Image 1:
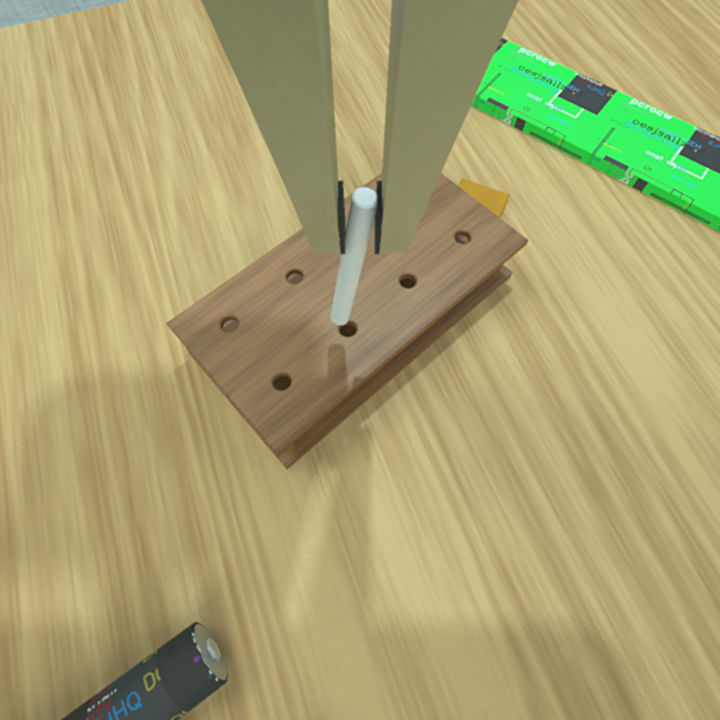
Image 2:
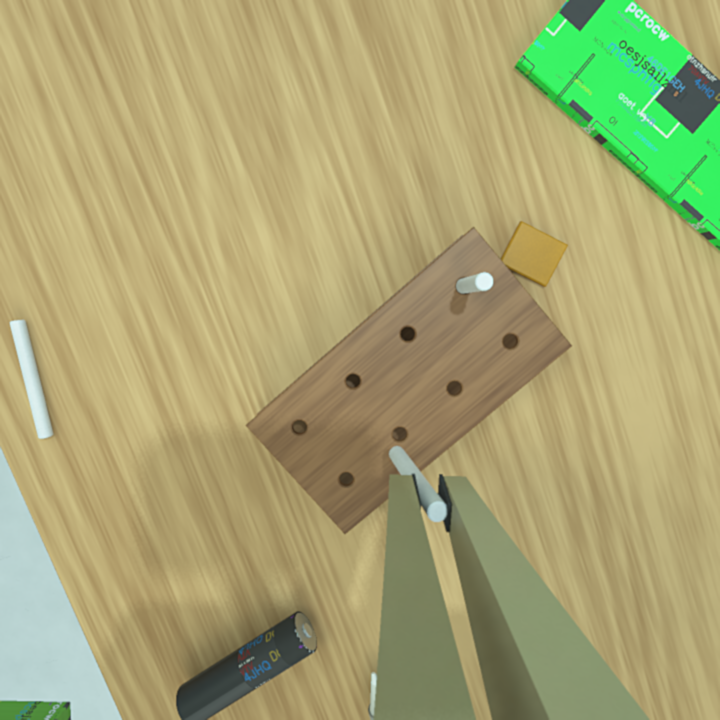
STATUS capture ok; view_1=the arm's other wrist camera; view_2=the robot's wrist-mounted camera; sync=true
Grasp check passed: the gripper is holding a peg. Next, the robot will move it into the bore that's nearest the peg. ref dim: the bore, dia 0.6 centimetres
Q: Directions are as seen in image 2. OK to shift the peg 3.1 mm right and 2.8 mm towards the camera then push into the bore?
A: Not yet. Swing the peg's tail end 8 deg left and 2 deg towards the camera, pivoting on its tip. Then make that move, and slide it straight in.
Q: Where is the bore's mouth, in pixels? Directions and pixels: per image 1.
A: [347, 328]
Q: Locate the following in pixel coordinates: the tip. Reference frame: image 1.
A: [339, 317]
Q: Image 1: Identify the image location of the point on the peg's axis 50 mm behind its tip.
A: [364, 203]
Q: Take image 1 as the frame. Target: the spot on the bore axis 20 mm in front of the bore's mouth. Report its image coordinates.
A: [346, 296]
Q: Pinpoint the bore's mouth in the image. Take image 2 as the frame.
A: [399, 434]
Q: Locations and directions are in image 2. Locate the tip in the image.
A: [396, 453]
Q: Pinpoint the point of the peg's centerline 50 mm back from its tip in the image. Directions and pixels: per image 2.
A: [435, 509]
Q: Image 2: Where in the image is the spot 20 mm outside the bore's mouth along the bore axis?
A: [404, 449]
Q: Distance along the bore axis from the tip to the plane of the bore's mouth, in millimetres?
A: 13.6 mm
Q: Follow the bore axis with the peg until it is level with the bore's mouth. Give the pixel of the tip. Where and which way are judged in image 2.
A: [394, 443]
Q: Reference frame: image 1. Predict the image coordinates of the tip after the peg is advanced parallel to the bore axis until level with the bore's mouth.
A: [341, 337]
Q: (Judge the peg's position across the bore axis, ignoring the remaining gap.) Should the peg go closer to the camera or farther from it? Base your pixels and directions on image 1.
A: Farther
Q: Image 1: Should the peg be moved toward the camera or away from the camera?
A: away from the camera
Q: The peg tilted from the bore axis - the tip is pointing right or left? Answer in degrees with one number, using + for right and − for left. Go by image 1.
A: -8
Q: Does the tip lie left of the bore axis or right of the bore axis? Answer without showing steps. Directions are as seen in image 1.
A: Left
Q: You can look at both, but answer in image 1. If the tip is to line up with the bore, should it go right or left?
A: Right
